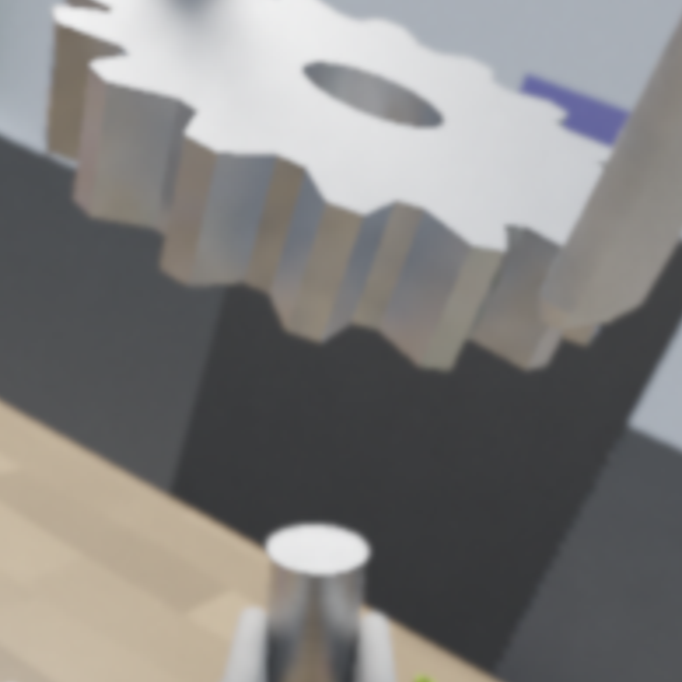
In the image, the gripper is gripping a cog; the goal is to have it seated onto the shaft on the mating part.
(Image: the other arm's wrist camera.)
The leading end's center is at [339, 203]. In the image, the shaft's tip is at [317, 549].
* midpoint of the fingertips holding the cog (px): [349, 143]
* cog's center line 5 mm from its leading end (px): [356, 148]
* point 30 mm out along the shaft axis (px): [333, 263]
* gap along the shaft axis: 35.0 mm
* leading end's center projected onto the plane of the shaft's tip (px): [320, 541]

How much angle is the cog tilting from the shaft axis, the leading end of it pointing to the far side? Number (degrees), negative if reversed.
+14

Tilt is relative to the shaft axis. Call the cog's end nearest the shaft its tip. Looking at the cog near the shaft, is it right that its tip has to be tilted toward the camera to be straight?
Yes

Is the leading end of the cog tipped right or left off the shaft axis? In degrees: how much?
left, 15°

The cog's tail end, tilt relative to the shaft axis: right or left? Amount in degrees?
right, 15°

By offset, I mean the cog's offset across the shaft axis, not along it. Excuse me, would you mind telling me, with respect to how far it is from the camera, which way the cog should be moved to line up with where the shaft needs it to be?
Nearer the camera
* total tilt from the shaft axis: 21°
